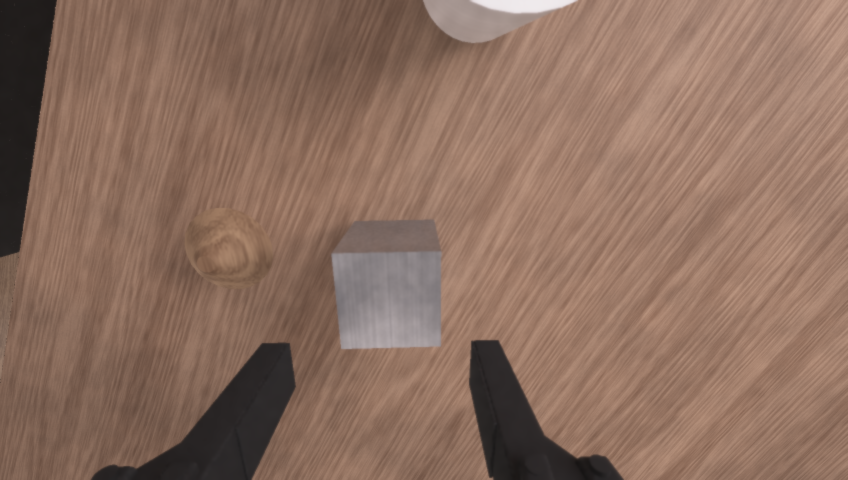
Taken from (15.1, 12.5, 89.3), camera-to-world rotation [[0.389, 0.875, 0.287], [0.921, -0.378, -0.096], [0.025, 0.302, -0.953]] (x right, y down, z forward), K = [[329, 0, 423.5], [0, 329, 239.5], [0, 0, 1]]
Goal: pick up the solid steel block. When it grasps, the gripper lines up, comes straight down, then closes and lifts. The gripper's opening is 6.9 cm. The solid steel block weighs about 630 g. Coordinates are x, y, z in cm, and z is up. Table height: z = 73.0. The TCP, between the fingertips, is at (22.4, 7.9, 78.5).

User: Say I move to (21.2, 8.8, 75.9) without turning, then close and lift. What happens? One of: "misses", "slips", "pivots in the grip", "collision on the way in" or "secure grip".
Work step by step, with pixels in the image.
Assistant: Open fingertips: (317, 300) and (470, 299)
Their height above the table: 2.9 cm
Way in: clear.
The fingers overlap it by 1.9 cm from their tips.
Width at the pads: 4.0 cm
Once gripped, the pads press on it head-on.
Weight: about 630 g
Center of mass: (393, 276), 0.9 cm horizontally from the middle of where it's gripped
The pads can hold that.
Answer: secure grip
